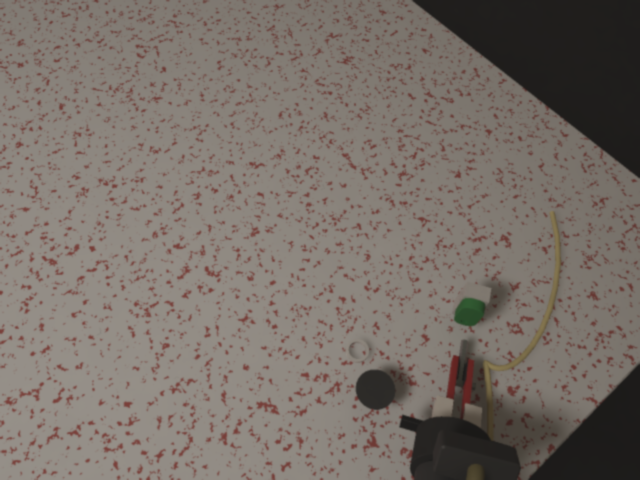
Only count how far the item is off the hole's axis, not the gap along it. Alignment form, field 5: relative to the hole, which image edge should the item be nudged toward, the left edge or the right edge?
Left edge
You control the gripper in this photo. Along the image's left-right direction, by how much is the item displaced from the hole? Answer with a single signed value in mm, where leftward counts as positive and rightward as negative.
-4.3 mm
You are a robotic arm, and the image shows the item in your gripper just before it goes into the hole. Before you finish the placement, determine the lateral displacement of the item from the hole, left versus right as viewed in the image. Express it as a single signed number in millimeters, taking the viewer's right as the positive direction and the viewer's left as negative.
+4.3 mm
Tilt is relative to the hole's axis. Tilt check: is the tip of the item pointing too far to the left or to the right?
left
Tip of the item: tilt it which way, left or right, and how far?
2° to the right
